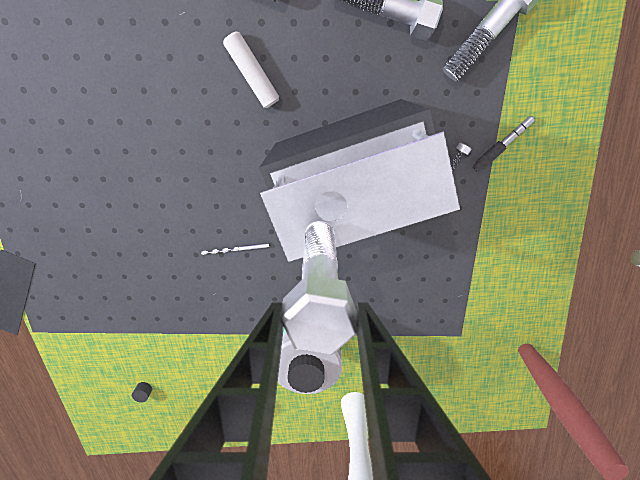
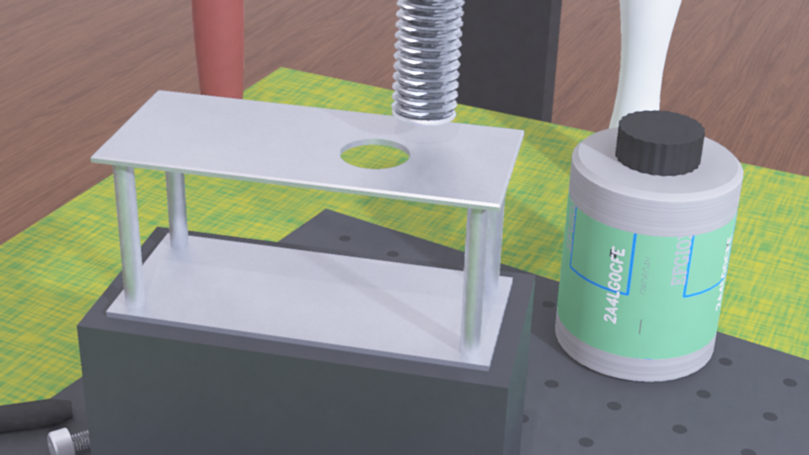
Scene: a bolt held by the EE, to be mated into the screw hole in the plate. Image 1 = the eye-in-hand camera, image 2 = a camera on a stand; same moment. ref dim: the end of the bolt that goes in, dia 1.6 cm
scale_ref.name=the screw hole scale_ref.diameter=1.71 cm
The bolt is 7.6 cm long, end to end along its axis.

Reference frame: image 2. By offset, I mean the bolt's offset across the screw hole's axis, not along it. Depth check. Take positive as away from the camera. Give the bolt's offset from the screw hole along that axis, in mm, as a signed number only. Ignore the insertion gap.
+8

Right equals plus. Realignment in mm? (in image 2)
-12 mm

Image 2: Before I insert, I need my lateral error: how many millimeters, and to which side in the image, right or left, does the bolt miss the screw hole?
12 mm, right

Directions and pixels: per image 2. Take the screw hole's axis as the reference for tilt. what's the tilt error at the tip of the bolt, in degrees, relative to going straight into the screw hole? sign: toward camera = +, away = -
+3°

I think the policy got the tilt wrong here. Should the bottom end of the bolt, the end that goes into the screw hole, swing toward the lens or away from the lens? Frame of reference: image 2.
away
